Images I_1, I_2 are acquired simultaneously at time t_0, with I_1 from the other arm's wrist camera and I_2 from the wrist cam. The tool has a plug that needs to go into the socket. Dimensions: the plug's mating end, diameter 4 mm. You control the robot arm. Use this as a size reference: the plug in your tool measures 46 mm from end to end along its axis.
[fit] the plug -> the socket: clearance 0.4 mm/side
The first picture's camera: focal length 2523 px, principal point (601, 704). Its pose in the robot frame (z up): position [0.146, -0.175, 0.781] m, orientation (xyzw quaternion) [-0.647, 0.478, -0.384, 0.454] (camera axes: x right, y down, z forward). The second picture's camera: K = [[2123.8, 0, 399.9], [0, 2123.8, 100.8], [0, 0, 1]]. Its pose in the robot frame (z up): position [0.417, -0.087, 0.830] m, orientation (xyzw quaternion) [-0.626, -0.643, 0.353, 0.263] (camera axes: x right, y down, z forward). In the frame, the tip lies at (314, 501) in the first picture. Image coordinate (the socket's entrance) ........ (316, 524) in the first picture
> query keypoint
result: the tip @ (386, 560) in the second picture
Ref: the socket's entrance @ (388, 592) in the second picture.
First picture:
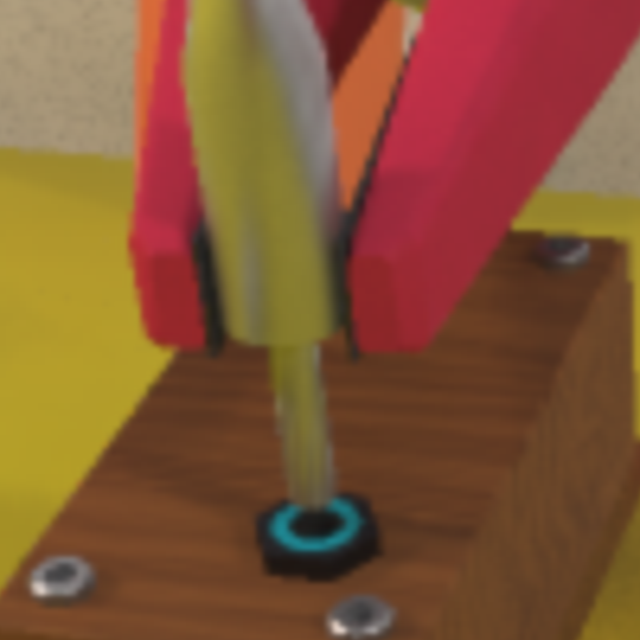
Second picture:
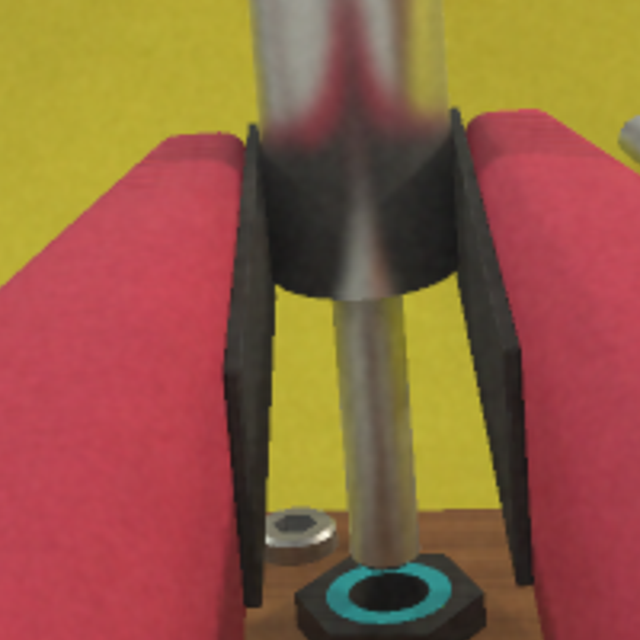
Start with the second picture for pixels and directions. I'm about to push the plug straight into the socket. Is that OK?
Yes. It's lined up and straight, so slide it straight in.
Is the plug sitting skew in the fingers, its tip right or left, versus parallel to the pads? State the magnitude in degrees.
0°
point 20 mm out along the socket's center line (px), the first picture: (288, 314)
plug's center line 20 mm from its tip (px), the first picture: (285, 289)
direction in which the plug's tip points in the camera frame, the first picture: [0.04, 0.77, 0.63]
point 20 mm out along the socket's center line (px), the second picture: (364, 269)
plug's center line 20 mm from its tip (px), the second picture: (362, 233)
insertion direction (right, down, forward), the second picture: [0.07, 0.96, 0.26]
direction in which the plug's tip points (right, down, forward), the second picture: [0.06, 0.96, 0.26]
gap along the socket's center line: 2.2 mm
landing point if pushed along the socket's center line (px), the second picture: (388, 594)
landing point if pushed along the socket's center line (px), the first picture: (317, 522)
